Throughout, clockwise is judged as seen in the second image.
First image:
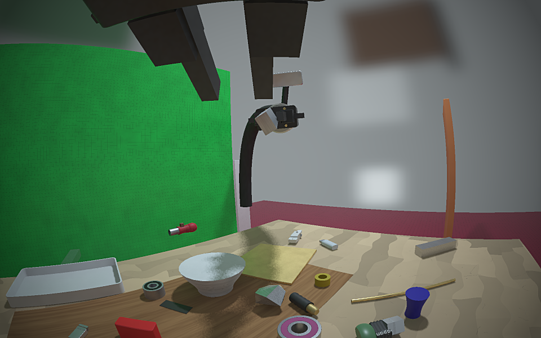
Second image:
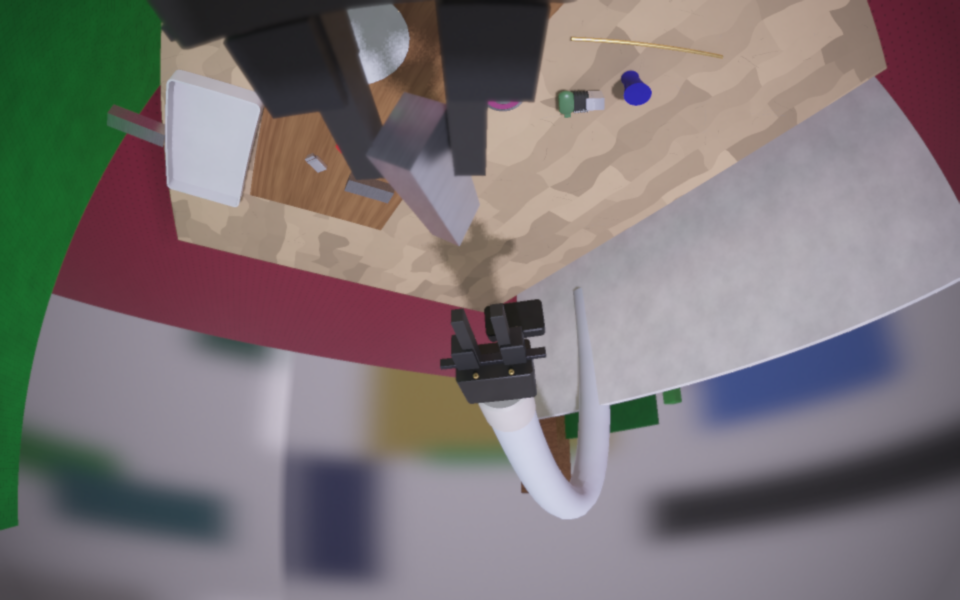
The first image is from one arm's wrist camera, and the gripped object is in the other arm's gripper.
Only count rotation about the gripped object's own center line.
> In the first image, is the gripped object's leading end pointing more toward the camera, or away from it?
toward
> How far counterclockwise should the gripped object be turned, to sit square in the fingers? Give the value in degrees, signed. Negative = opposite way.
+26
